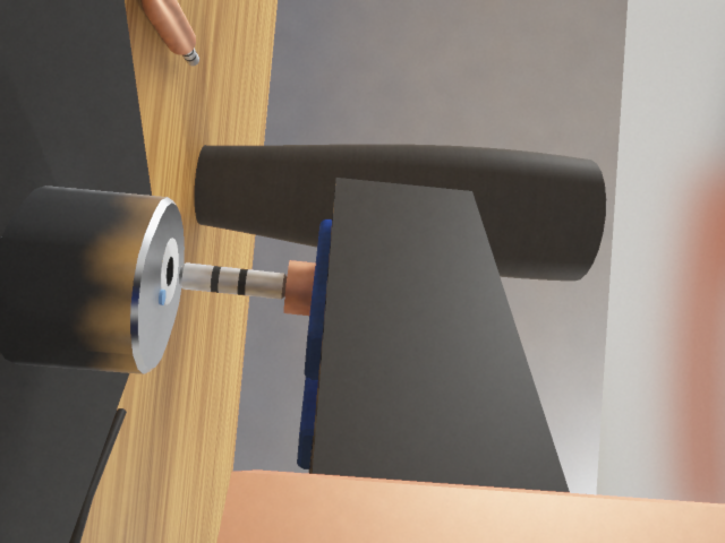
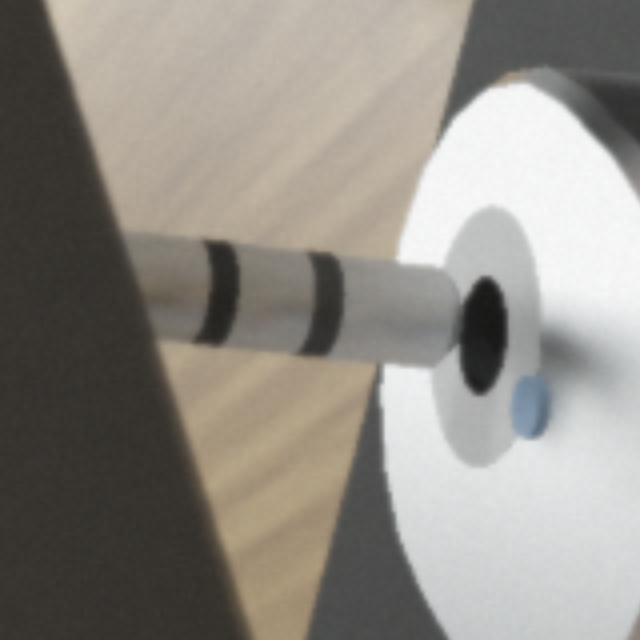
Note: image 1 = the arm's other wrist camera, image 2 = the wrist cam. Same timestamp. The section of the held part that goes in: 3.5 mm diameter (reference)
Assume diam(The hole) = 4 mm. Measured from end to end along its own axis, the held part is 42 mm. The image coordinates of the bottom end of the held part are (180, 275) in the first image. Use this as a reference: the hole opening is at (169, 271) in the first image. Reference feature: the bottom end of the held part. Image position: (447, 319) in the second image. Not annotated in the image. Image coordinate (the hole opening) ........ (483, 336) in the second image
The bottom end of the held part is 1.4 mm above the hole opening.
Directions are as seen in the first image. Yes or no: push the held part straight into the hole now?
Yes. It's lined up and straight, so guide it straight in.
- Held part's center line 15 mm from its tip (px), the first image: (294, 287)
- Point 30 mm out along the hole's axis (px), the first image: (396, 291)
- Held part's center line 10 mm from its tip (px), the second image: (153, 286)
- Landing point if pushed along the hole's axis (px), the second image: (488, 322)
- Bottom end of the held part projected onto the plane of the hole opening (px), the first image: (170, 274)
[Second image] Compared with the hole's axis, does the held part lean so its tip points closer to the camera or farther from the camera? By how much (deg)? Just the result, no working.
Farther, 1 degree
